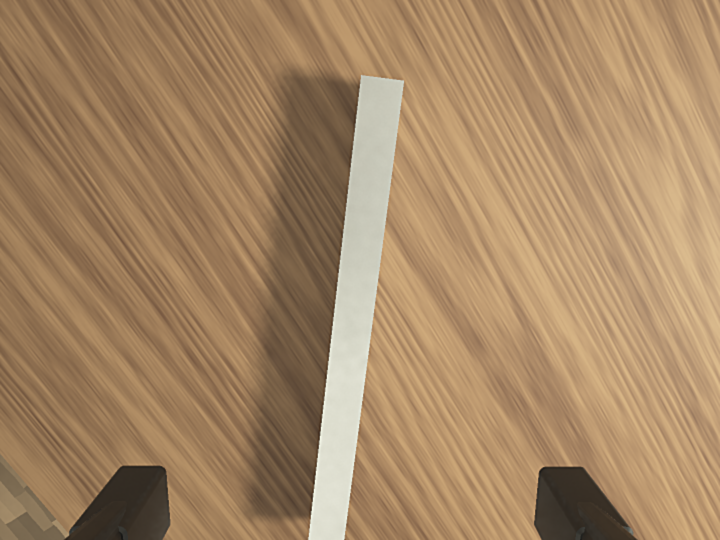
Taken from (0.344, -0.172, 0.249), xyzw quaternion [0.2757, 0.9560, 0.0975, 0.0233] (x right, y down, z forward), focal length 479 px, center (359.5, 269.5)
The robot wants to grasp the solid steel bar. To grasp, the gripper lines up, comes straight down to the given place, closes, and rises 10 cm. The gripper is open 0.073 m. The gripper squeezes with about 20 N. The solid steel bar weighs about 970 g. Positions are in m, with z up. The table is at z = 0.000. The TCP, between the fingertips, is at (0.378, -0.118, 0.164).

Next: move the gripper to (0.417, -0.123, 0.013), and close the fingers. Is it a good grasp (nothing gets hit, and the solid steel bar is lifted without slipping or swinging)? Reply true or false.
false
